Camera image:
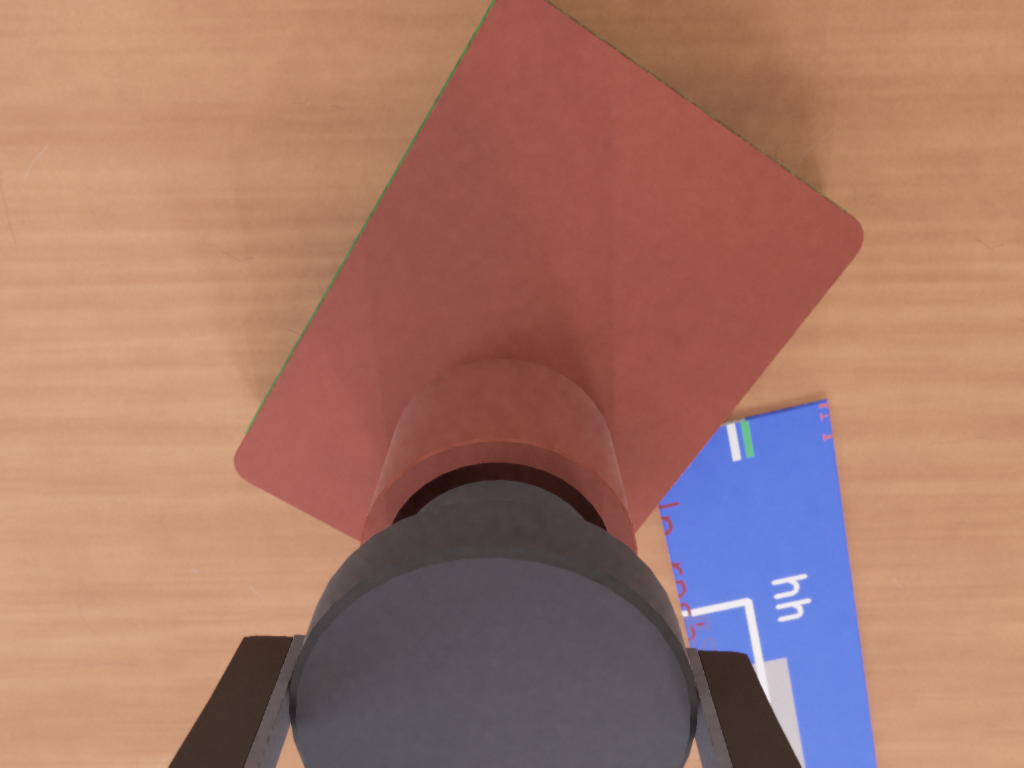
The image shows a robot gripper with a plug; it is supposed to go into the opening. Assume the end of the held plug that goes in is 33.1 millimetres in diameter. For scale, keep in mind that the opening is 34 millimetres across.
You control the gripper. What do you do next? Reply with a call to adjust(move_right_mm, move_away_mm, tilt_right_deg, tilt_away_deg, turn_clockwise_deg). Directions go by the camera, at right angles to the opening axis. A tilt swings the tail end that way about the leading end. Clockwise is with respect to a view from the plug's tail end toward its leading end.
adjust(-0.1, 0.0, 0, 0, 0)
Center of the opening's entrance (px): (498, 565)
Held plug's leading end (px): (498, 572)
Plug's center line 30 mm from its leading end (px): (493, 721)
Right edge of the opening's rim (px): (612, 569)
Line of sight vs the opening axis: 33°
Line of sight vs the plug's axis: 33°
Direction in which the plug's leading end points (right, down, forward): [0.01, -0.36, 0.93]
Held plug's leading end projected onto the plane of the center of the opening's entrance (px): (498, 565)
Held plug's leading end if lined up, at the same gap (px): (498, 572)
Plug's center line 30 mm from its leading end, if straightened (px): (493, 722)
